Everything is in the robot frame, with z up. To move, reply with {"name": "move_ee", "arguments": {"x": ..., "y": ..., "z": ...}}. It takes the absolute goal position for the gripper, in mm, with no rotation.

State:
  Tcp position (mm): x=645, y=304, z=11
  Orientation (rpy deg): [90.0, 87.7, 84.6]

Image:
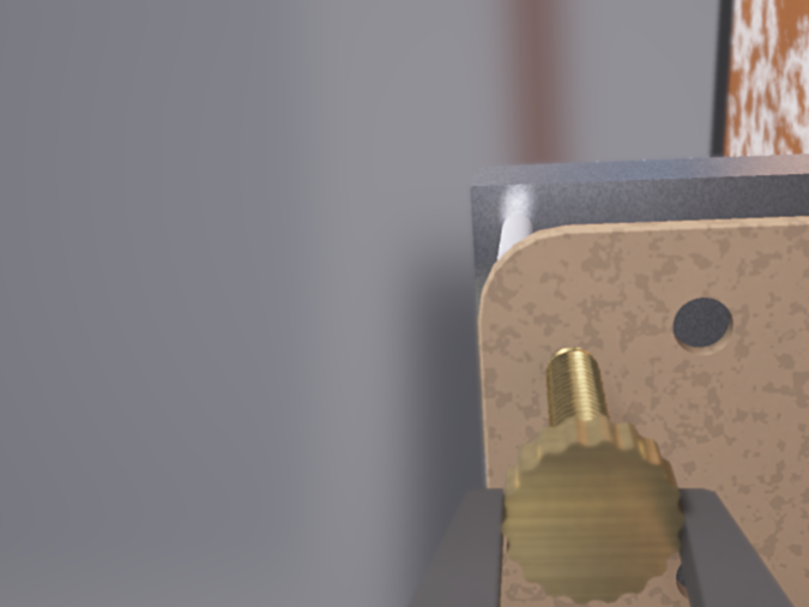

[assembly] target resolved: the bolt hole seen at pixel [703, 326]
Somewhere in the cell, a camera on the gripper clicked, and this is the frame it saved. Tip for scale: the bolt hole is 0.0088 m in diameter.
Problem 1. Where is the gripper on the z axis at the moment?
11 mm
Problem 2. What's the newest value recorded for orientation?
[90.0, 87.7, 84.6]
